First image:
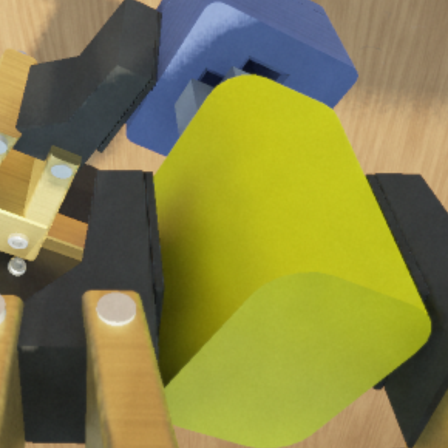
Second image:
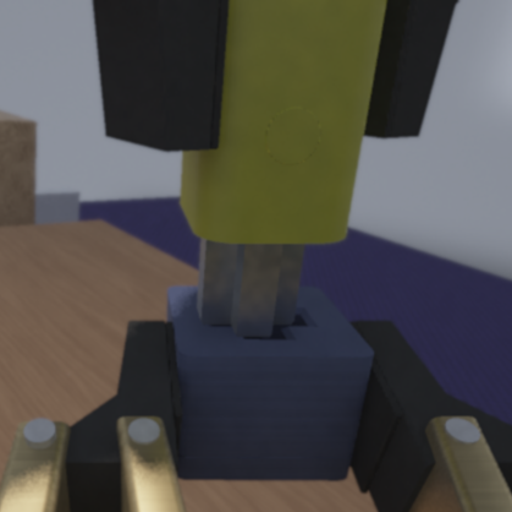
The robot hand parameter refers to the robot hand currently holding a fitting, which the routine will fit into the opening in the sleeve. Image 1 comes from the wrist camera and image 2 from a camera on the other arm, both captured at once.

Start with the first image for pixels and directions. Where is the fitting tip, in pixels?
(221, 106)
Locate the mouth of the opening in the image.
(237, 106)
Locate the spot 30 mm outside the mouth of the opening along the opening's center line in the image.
(265, 208)
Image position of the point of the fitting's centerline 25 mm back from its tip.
(241, 188)
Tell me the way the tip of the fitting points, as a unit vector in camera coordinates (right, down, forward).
[0.02, -0.66, 0.75]
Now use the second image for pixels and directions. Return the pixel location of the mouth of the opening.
(258, 316)
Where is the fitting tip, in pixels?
(243, 318)
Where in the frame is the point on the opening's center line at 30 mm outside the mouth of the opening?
(276, 154)
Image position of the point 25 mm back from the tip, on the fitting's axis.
(257, 184)
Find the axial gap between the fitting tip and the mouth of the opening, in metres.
0.0002
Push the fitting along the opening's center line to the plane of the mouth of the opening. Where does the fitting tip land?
(243, 319)
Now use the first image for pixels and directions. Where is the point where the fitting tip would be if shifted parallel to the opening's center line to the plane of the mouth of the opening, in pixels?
(221, 105)
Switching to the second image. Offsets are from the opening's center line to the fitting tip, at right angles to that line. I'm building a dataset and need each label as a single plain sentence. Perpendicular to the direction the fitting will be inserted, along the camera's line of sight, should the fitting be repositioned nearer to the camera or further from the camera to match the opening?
It should be repositioned further from the camera.
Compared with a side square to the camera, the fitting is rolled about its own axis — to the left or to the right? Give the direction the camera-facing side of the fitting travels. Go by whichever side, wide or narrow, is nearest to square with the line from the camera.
Right
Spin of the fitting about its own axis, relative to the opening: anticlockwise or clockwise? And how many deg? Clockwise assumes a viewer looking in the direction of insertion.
1 deg anticlockwise
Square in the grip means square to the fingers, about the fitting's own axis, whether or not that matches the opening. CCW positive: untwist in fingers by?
+24°
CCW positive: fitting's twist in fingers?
-24°
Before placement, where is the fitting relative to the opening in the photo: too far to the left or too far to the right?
It's too far to the left.
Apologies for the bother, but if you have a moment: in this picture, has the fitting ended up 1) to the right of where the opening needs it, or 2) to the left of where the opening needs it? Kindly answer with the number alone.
2
